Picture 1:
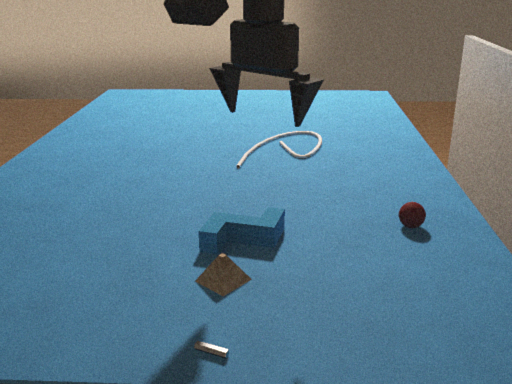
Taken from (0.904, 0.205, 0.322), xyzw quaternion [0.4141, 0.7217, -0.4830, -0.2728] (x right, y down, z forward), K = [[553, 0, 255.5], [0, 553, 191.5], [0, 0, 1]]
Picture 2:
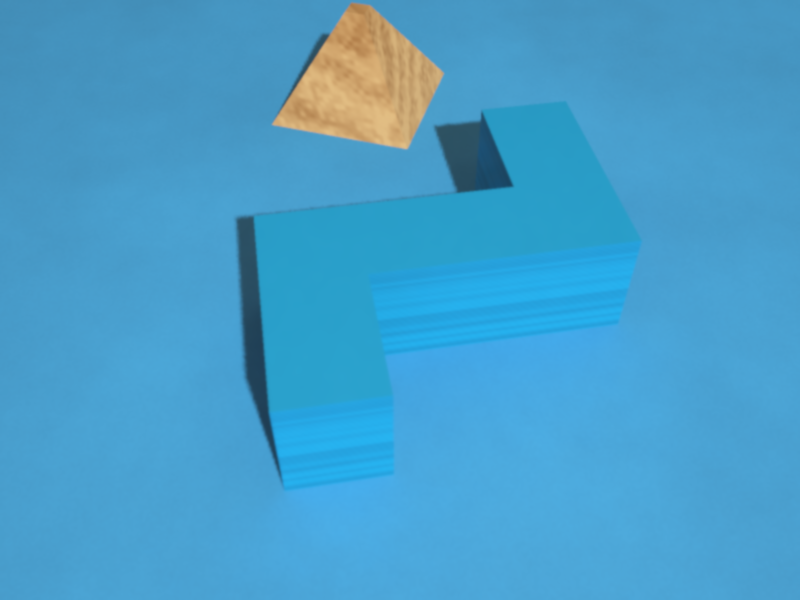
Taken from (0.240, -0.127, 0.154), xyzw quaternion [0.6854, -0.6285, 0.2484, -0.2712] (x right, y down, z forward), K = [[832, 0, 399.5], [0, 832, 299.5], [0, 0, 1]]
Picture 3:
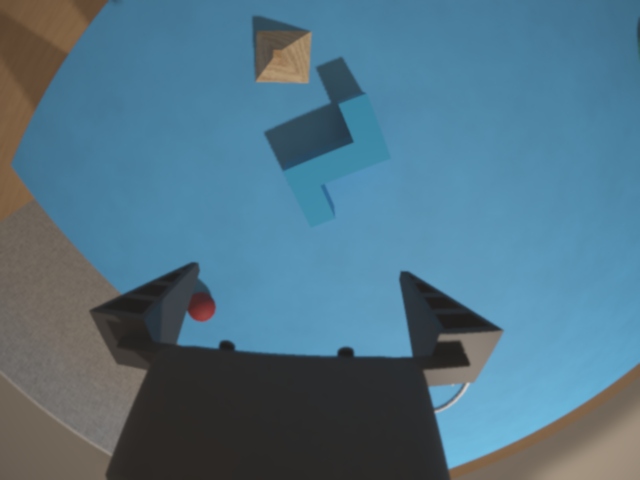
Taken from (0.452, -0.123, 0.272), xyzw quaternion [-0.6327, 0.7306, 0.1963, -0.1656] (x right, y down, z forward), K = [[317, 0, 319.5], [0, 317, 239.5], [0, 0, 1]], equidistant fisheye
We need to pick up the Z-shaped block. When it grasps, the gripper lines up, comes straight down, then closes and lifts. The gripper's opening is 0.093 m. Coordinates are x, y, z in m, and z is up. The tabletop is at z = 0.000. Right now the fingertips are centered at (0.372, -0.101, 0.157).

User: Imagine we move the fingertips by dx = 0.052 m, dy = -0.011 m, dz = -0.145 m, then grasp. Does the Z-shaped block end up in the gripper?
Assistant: No

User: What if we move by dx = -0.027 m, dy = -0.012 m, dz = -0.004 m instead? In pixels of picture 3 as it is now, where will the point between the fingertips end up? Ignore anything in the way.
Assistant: (331, 308)

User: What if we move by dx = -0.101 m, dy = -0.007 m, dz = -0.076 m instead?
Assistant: (334, 316)

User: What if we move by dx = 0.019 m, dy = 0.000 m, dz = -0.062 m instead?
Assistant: (299, 184)

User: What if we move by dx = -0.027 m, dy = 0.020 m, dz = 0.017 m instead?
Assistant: (264, 343)
